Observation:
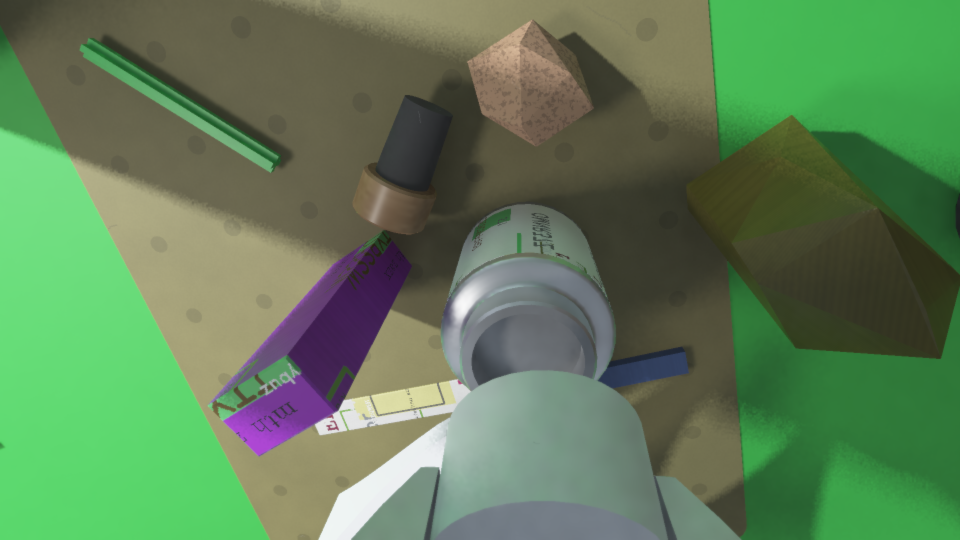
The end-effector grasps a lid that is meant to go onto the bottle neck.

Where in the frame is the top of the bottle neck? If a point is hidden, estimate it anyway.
(527, 364)
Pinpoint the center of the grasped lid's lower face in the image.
(543, 439)
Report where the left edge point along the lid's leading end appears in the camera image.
(448, 439)
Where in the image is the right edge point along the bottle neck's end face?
(594, 362)
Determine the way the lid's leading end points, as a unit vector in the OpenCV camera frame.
[0.07, -0.55, 0.83]
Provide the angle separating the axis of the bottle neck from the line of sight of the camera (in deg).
33
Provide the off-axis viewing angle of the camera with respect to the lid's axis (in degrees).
51
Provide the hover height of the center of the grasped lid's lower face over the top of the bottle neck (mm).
28
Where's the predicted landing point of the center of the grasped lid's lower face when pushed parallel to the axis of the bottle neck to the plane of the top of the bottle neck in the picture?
(539, 373)
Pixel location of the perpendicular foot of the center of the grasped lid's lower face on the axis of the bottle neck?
(529, 429)
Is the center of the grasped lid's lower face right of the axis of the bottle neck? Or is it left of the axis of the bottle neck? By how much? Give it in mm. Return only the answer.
3 mm right
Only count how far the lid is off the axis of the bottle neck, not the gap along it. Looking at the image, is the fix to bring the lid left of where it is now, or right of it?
The fix is to bring it left.
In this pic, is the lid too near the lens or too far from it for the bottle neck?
Too far
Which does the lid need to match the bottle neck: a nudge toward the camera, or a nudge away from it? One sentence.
It needs a nudge toward the camera.
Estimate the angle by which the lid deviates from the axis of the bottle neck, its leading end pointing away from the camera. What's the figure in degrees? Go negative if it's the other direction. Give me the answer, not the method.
-11
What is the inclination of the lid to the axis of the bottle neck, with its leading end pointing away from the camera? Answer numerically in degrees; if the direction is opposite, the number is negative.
-11
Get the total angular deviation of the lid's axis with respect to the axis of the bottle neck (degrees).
11
